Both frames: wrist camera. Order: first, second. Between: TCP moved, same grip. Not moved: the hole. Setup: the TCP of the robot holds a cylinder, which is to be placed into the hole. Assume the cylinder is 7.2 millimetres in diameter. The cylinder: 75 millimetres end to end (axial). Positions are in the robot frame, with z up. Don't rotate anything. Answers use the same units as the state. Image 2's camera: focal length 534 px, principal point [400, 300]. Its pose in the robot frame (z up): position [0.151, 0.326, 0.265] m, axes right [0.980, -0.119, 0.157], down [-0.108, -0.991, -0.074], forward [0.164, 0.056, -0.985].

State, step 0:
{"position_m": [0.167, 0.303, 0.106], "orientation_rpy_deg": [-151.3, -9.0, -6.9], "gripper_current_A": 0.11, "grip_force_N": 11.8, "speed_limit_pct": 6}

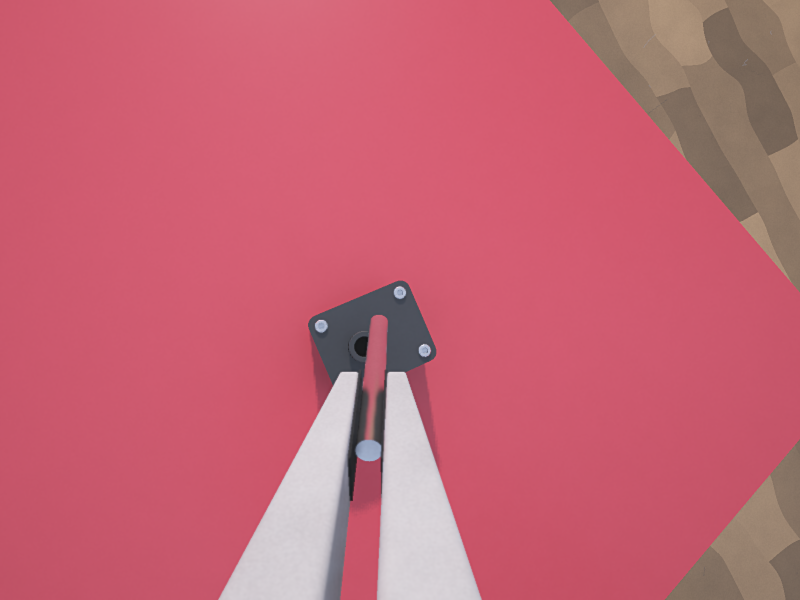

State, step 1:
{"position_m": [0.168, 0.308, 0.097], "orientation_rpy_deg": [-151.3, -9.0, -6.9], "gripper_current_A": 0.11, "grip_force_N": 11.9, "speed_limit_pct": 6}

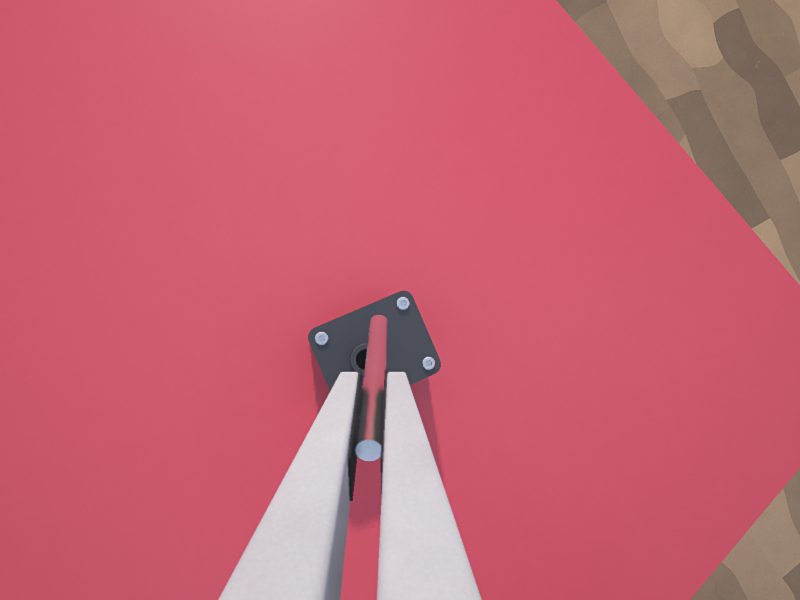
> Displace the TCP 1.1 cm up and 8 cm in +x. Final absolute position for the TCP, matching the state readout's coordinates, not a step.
[0.248, 0.308, 0.108]

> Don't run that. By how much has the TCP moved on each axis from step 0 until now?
[0.001, 0.005, -0.009]
